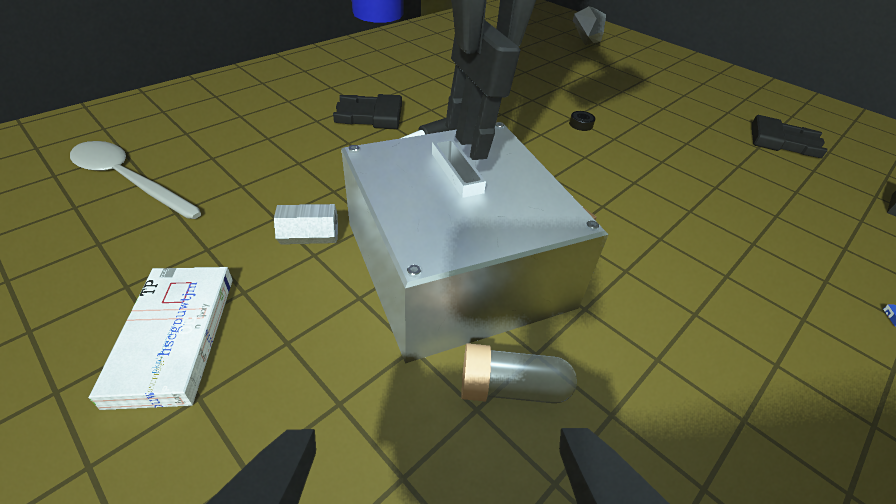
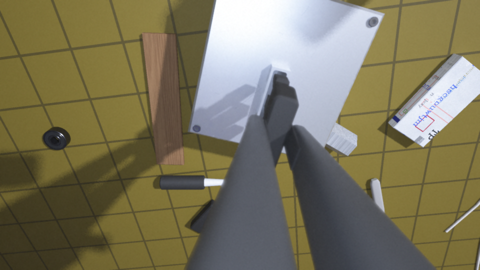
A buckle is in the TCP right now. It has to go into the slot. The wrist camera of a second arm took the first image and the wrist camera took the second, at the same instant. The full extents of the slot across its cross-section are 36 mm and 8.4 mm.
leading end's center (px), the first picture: (465, 141)
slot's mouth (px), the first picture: (457, 160)
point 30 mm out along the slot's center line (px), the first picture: (463, 102)
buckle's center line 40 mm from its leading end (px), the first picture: (483, 53)
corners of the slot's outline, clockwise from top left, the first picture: (436, 143), (451, 140), (481, 180), (465, 183)
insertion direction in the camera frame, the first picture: [-0.06, 0.71, 0.70]
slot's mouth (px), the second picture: (271, 99)
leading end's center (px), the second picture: (272, 101)
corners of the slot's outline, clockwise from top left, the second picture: (274, 69), (287, 73), (269, 126), (256, 123)
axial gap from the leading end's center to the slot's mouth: 12 mm
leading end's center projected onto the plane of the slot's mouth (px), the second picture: (270, 94)
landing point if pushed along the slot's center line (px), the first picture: (463, 163)

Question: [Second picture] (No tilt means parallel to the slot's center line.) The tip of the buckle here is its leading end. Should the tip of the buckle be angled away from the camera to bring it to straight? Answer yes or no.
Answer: no

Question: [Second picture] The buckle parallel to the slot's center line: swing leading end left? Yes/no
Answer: yes

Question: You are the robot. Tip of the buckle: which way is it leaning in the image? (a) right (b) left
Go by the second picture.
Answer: a

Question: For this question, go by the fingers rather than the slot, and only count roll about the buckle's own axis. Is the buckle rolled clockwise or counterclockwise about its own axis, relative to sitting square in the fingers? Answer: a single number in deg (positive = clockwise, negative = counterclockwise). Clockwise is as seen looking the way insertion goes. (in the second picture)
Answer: 0

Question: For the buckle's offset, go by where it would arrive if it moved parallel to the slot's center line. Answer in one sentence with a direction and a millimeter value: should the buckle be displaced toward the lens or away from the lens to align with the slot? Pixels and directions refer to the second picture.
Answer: It should be displaced 3 mm away from the lens.

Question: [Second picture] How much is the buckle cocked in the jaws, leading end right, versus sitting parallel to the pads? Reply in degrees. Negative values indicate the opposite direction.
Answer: 6
